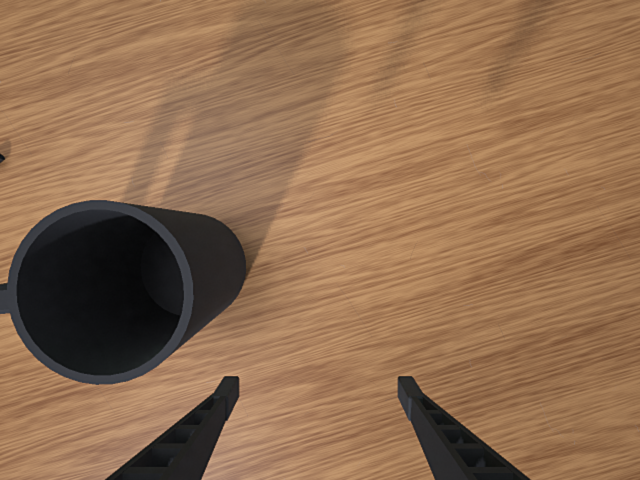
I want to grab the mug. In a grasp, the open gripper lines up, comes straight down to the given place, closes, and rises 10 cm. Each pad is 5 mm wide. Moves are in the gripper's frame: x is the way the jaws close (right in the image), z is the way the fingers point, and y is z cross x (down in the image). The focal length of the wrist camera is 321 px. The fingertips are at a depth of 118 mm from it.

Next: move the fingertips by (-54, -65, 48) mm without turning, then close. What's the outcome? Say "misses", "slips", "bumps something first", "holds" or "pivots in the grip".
bumps something first

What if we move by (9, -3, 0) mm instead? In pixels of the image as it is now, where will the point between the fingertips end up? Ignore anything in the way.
(342, 378)

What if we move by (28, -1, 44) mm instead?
(373, 343)

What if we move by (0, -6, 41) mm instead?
(319, 334)
